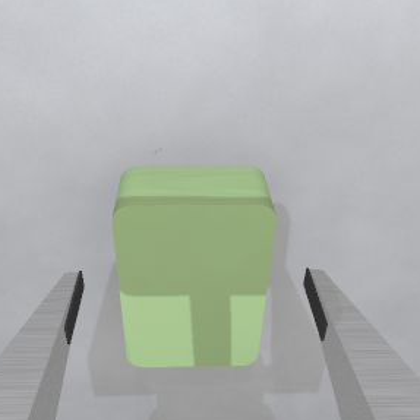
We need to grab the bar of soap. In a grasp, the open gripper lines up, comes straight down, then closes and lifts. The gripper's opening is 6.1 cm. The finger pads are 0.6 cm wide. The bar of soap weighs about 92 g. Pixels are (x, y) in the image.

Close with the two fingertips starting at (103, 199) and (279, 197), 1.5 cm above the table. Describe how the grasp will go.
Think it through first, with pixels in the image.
Way in: clear.
The fingers overlap it by 1.0 cm from their tips.
Width at the pads: 5.4 cm
Once gripped, the pads press on it about 5° from head-on.
Weight: about 92 g
Center of mass: (192, 273), 3.8 cm horizontally from the middle of where it's gripped
The pads can hold that.
Answer: It's held firmly, and lifts cleanly.
